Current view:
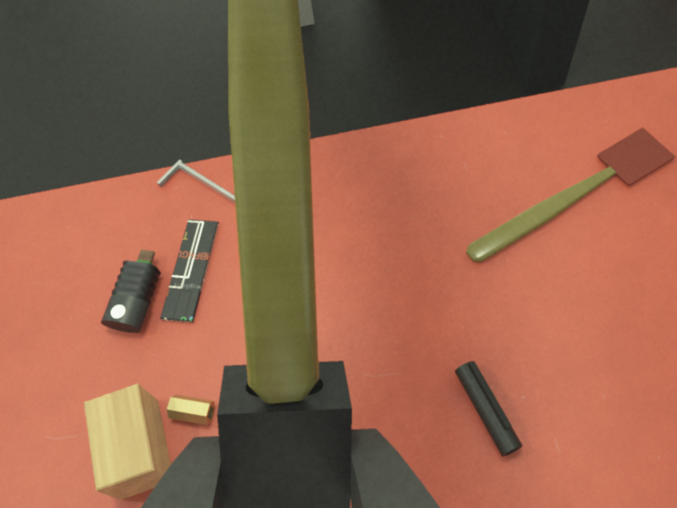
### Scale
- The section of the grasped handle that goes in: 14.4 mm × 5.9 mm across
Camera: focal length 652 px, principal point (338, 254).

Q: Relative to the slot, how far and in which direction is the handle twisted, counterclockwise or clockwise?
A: It's twisted 3° counterclockwise.
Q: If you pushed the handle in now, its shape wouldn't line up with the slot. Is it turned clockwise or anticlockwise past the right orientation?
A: It's turned anticlockwise past it.
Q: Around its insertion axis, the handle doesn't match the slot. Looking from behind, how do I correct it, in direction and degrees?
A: Clockwise by 3°
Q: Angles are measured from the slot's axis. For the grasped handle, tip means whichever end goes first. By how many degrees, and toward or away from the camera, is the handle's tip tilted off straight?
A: 5 degrees, toward the camera.
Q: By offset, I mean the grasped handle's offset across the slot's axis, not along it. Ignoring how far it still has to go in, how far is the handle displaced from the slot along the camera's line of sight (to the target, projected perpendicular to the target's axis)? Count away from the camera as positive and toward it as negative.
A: -5.9 mm
